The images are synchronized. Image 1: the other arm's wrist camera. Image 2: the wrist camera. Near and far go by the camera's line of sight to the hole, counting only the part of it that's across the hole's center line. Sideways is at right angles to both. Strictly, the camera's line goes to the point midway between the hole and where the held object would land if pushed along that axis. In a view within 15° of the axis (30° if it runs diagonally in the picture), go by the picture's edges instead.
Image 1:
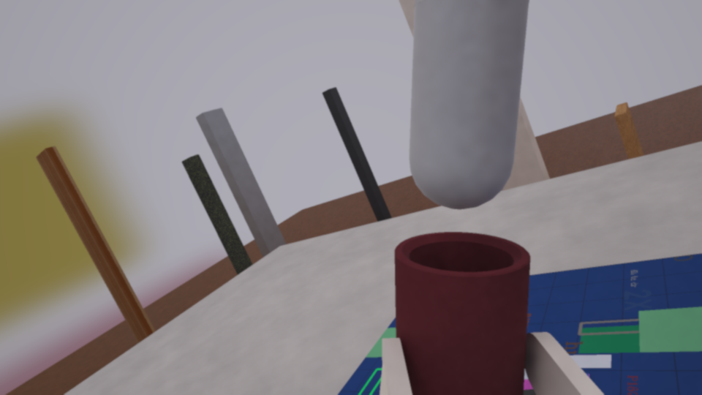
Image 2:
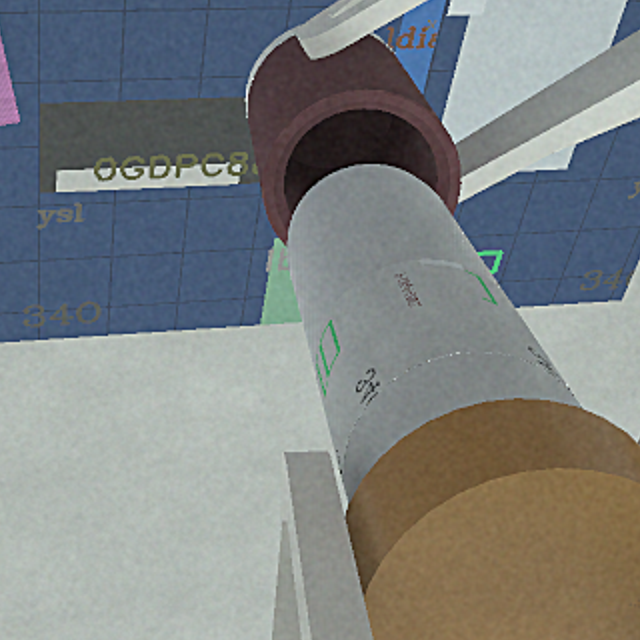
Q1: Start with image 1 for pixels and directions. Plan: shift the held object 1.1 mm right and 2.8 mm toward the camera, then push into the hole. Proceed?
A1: Not yet. Tilt the held object's rear end 3° left, pivoting on its tip. Then make that move, and guide it straight in.
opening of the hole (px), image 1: x=460, y=250
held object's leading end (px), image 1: x=456, y=206
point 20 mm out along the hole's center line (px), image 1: x=461, y=181
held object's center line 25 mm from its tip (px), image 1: x=462, y=118
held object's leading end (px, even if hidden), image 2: x=358, y=220
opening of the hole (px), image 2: x=362, y=185
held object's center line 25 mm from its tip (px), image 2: x=382, y=274
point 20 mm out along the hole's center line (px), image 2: x=379, y=228
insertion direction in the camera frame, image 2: [-0.02, -0.33, 0.94]
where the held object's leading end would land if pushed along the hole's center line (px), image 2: x=349, y=194
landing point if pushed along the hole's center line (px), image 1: x=456, y=246
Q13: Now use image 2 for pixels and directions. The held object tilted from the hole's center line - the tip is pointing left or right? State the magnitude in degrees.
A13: 1° left
